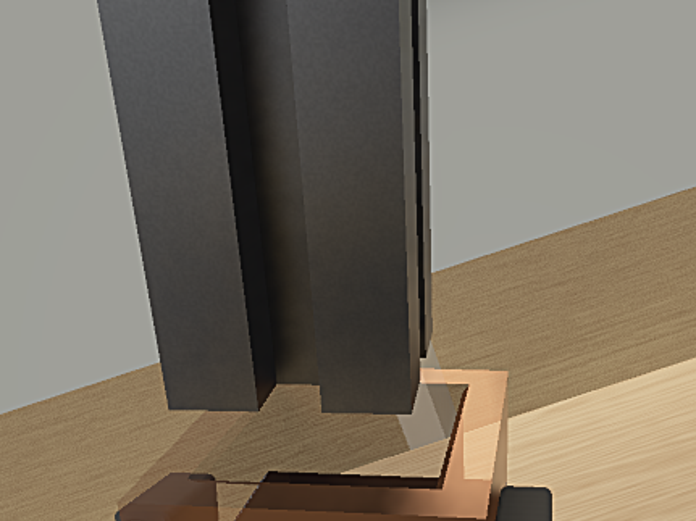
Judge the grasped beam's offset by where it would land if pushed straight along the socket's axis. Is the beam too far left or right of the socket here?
left
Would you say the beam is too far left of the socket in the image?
Yes
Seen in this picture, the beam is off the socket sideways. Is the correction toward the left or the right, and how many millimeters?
Toward the right, 3.2 mm
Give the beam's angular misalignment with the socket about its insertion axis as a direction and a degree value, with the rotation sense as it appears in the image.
anticlockwise 4 deg
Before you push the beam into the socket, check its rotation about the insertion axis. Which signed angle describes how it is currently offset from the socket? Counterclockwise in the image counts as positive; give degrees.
+4°
